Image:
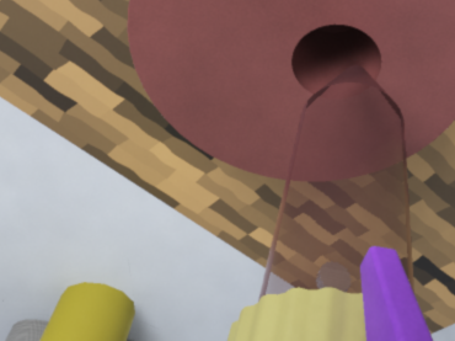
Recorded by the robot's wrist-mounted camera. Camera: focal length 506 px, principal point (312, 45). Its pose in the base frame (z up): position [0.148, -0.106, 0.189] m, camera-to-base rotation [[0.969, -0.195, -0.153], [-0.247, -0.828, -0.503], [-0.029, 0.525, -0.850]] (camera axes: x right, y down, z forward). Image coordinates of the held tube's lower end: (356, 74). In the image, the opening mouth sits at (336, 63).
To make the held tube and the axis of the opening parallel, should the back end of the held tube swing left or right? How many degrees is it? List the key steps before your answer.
Leading end at (356, 74)
50 mm back along its center line: (346, 192)
If it were straight, that would be at (365, 198)
The difference has a component of 19.3 px left
At about 4.33 px/mm, that's 19.3 / 4.33 = 4.5 mm
Its back end leans asin(4.5 / 50) = 5° that way, so its leading end points right
Answer: Right, 5 deg
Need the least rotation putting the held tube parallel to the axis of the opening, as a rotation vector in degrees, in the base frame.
[3, 5, 0]
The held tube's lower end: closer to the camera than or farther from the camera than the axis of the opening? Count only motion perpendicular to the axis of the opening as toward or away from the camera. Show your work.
Leading end at (356, 74), opening at (336, 63)
Gap along the axis ≈ 5.5 mm
Pushed straight in, it lands at (355, 65)
Its miss has a component of 2.6 px farther from the camera
Scale that way ≈ 2.56 px/mm
Offset = 2.6 / 2.56 = 1.0 mm
Answer: Farther
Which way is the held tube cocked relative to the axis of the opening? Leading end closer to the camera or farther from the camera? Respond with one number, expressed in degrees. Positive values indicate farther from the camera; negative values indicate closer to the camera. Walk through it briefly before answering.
If it were straight, the held tube would be seen about 35° from end-on
It's seen about 33° from end-on
Its back end leans 35 - 33 = 2° closer to the camera, so its leading end points farther from the camera
Answer: +2
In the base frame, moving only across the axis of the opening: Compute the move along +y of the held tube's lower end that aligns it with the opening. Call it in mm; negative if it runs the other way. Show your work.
Move right ≈ -6.1 mm, along [0.98, -0.17, 0.00]
Move farther from the camera ≈ -1.0 mm, along [-0.17, -0.98, 0.00]
y: -6.1 × -0.17 + -1.0 × -0.98 = 2.0 mm
Answer: +2.0
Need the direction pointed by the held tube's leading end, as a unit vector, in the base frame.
[0.08, -0.05, -1.00]
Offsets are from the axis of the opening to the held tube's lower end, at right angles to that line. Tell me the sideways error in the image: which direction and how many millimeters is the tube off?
Right, 6.1 mm
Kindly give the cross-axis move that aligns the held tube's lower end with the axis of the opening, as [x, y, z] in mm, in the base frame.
[-5.8, 2.0, 0.0]
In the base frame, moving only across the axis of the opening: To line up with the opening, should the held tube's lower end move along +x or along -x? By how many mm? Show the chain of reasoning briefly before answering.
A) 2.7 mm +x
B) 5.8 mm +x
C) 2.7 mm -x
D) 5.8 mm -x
Move right ≈ -6.1 mm, along [0.98, -0.17, 0.00]
Move farther from the camera ≈ -1.0 mm, along [-0.17, -0.98, 0.00]
x: -6.1 × 0.98 + -1.0 × -0.17 = -5.8 mm
Answer: D
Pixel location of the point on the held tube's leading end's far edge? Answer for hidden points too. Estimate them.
(356, 84)
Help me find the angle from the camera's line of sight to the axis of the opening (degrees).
34 deg
